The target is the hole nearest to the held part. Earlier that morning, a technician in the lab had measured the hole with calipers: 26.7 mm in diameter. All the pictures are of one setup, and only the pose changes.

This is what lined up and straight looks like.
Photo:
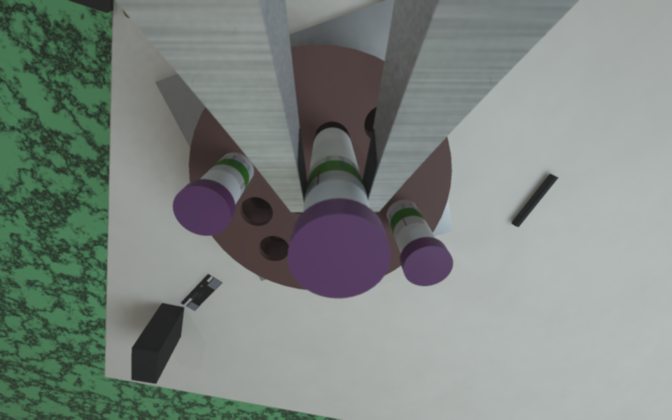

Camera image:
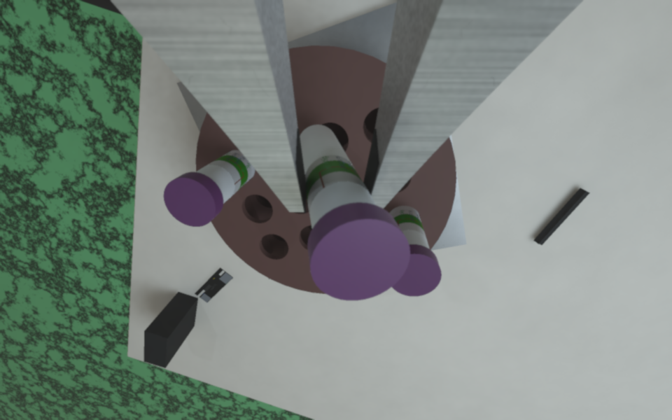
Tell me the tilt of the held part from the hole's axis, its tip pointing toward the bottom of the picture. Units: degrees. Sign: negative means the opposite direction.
-3

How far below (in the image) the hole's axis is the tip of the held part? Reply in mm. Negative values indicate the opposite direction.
-2.3
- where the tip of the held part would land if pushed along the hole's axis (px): (321, 137)

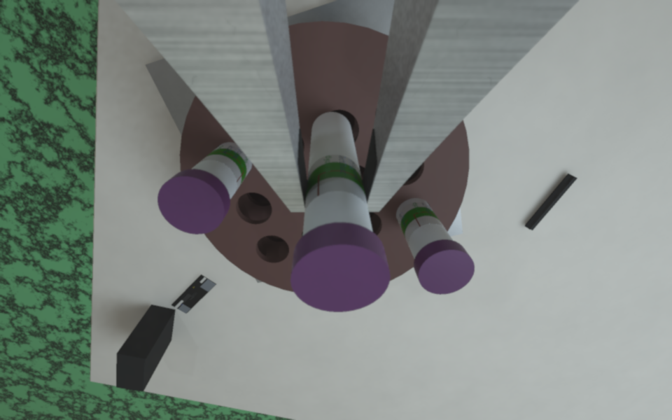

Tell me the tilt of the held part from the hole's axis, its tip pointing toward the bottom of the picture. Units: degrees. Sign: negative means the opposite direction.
-9

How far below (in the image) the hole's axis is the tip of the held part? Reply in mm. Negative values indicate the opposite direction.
0.0
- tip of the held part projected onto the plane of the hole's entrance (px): (331, 130)

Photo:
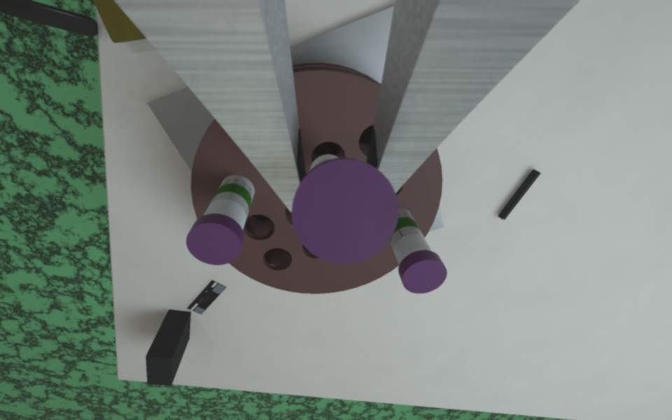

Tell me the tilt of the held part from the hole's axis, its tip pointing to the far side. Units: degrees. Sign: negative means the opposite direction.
+19

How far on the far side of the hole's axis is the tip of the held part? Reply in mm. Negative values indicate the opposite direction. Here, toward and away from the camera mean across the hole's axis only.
+1.8
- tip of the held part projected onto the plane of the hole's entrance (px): (326, 161)
